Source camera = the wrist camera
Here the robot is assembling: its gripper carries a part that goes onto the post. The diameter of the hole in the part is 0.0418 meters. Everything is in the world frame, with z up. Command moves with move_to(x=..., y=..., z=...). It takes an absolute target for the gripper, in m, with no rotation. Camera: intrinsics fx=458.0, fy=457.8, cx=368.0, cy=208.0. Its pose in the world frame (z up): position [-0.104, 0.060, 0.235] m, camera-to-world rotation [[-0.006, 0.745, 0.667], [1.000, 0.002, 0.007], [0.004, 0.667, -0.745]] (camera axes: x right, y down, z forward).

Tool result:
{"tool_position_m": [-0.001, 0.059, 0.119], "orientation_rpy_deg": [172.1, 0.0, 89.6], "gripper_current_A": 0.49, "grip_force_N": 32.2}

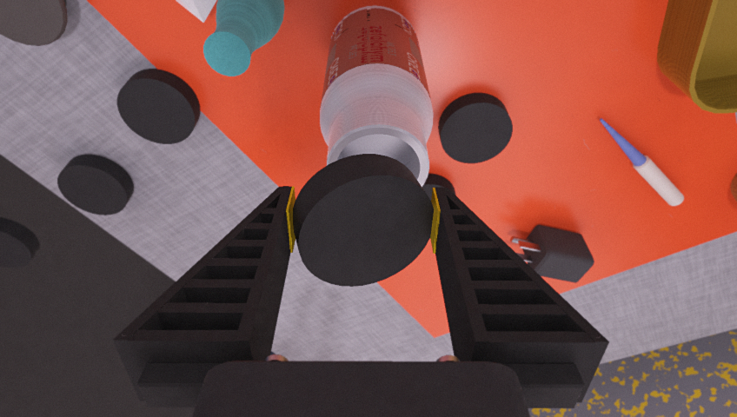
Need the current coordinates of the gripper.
[-0.001, 0.059, 0.119]
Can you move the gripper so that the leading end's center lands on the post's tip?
move_to(x=0.004, y=0.066, z=0.089)
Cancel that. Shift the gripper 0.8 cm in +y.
move_to(x=-0.001, y=0.067, z=0.119)
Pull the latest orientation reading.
[172.1, 0.0, 89.6]
